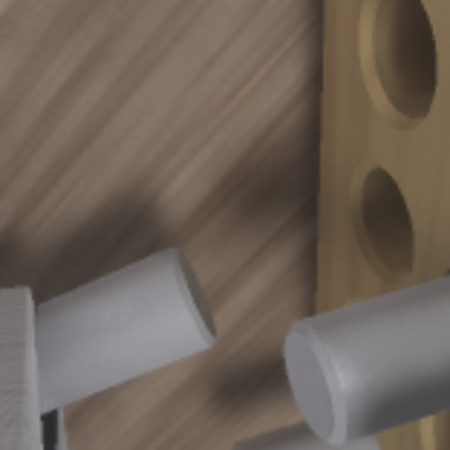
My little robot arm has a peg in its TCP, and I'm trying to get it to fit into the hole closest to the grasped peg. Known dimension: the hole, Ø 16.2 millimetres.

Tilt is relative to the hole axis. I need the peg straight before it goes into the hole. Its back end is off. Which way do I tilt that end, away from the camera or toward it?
Toward the camera.

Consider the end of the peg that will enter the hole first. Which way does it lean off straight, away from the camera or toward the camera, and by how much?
Toward the camera, 20°

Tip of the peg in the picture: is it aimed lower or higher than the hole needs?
higher

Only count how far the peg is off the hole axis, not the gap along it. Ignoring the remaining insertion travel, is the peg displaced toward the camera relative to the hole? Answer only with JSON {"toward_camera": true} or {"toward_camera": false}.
{"toward_camera": false}

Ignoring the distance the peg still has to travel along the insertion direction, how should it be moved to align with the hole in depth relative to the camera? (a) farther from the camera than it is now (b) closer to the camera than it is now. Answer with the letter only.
b

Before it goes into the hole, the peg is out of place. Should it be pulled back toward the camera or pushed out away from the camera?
Pulled back

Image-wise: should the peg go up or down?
Up

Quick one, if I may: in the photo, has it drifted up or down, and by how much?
Down, 2 mm
